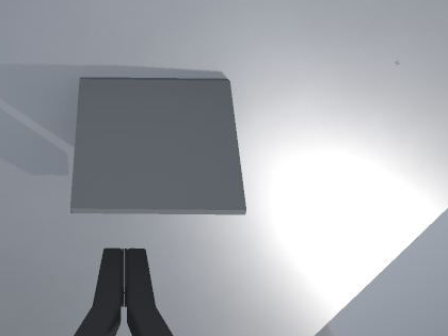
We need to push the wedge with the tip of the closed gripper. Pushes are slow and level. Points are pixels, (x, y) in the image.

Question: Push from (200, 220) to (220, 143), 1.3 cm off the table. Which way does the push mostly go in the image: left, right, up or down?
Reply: up

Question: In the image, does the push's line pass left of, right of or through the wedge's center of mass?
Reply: Right of it

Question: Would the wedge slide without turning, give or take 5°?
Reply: No
